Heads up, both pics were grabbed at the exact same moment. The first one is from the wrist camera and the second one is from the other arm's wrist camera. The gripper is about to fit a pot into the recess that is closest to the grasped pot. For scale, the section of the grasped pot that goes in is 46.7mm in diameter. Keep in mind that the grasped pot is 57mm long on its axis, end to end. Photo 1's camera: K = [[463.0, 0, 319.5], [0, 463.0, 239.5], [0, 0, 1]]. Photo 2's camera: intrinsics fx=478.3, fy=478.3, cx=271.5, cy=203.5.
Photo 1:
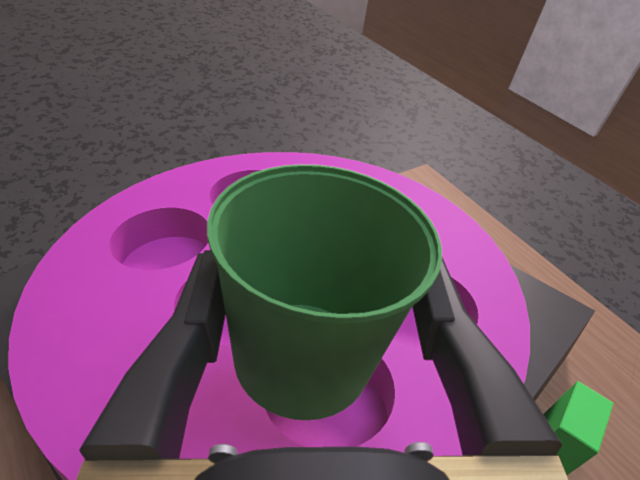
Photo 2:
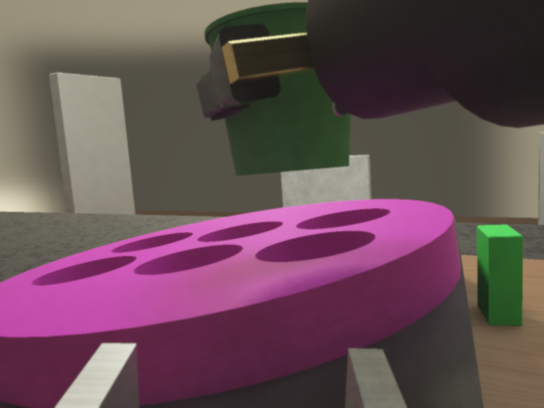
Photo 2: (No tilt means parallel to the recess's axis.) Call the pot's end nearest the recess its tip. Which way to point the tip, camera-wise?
Away from the camera.
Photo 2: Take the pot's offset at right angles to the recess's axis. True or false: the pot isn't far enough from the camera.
True
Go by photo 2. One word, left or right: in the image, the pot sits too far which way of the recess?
left
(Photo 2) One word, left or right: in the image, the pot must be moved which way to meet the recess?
right
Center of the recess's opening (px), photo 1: (328, 385)
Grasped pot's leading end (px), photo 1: (302, 356)
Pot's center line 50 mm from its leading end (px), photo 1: (323, 247)
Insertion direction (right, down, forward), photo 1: [-0.04, 0.77, 0.64]
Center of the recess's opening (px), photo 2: (314, 245)
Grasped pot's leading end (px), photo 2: (292, 171)
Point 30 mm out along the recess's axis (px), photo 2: (303, 179)
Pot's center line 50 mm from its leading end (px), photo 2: (282, 48)
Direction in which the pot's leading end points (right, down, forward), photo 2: [0.08, 0.99, 0.07]
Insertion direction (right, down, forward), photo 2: [0.18, 0.98, 0.10]
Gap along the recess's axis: 35 mm
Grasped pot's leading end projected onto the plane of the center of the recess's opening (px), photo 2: (306, 253)
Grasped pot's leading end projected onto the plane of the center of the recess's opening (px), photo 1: (301, 410)
